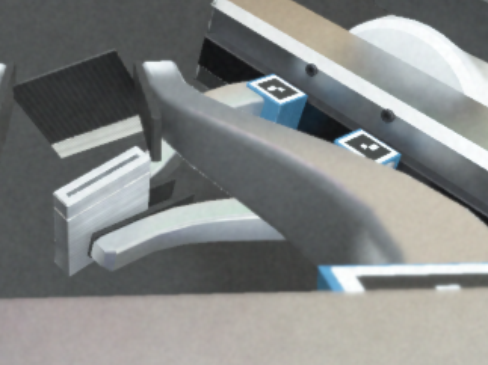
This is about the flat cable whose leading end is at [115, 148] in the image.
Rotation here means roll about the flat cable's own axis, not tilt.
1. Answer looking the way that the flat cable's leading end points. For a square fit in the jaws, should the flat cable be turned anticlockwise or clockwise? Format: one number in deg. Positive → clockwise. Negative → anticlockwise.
7

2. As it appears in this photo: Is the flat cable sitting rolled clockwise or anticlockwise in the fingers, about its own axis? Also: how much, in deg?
Anticlockwise, 7°

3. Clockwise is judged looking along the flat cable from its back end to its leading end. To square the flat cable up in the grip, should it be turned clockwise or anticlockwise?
Clockwise
